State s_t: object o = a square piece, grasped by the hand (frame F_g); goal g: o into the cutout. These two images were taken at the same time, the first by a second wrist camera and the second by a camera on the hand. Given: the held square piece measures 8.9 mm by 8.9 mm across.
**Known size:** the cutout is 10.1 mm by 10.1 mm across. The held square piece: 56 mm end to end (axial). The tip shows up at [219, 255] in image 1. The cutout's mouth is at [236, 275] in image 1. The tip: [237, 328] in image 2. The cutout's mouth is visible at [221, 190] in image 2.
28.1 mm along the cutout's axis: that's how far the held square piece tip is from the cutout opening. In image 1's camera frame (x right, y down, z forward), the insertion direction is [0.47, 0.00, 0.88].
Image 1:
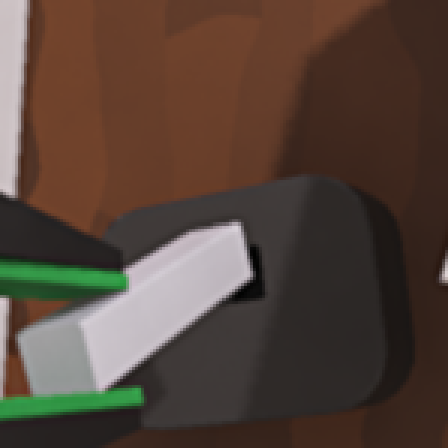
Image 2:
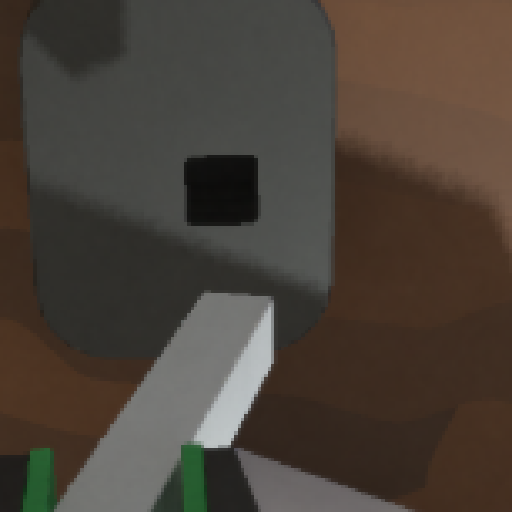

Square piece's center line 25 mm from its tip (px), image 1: [158, 295]
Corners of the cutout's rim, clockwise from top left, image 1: [207, 252], [259, 243], [266, 298], [214, 306]
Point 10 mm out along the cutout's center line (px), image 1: [215, 272]
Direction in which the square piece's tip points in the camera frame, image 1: [0.43, -0.29, 0.85]
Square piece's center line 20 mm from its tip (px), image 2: [195, 398]
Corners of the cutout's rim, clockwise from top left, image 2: [184, 156], [258, 153], [258, 224], [186, 226]
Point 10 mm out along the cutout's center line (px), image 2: [225, 215]
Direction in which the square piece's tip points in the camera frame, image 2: [0.28, -0.40, 0.88]
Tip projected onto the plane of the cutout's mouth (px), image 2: [226, 245]
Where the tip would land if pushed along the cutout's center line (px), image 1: [277, 265]
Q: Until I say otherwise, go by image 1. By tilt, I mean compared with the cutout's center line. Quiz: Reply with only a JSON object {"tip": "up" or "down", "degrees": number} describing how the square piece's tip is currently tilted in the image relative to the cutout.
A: {"tip": "up", "degrees": 16}
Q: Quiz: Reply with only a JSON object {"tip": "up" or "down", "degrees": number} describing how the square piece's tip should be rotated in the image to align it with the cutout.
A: {"tip": "down", "degrees": 16}
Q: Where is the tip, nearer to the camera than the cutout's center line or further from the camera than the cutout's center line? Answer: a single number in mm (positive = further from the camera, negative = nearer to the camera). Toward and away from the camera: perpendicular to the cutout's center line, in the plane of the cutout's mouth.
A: -7
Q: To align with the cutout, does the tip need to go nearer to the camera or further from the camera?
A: Further
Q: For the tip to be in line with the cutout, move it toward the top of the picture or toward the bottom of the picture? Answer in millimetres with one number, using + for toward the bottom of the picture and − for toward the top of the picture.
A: 3
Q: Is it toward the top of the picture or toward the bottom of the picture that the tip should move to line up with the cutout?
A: Down
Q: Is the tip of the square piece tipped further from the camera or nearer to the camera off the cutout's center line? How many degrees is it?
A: 4° further
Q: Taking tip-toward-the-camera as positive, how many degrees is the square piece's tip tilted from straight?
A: -4 degrees
